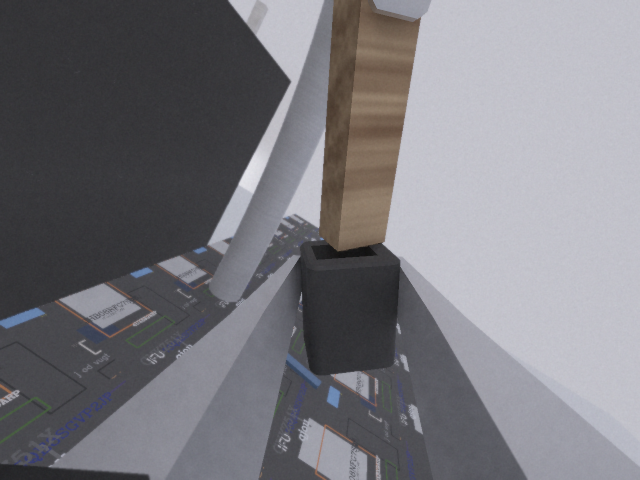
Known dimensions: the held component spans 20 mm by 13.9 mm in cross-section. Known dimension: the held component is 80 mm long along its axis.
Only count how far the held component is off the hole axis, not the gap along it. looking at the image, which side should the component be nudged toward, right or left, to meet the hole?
left
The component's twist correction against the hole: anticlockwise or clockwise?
The twist correction is clockwise.
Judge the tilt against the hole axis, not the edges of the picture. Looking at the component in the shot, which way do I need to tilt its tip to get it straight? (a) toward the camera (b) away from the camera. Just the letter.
a
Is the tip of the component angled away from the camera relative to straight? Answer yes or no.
yes
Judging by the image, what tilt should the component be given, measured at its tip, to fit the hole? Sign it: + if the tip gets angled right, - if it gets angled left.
5°
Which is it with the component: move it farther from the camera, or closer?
Move it closer to the camera, 3.7 mm.
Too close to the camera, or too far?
Too far.
